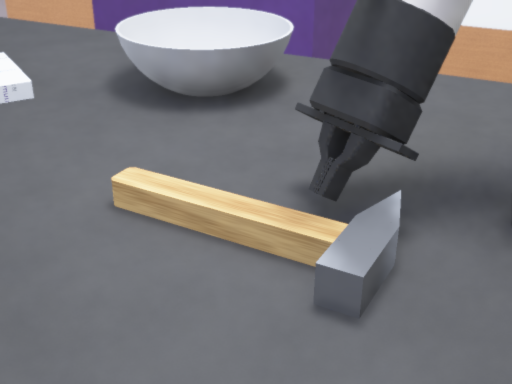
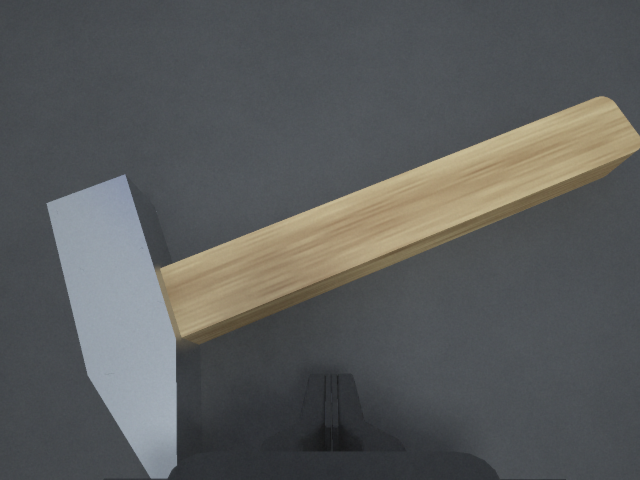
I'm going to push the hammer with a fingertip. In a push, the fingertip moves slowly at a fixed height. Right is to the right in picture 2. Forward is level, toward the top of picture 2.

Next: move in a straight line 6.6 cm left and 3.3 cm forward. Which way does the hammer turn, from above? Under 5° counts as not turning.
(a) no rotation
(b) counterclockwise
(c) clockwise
a

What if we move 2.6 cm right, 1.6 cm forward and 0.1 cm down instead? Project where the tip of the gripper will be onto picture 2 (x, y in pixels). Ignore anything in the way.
(406, 352)

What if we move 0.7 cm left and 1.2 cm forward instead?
(309, 362)

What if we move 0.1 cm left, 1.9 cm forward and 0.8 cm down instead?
(327, 344)

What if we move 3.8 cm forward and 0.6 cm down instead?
(330, 292)
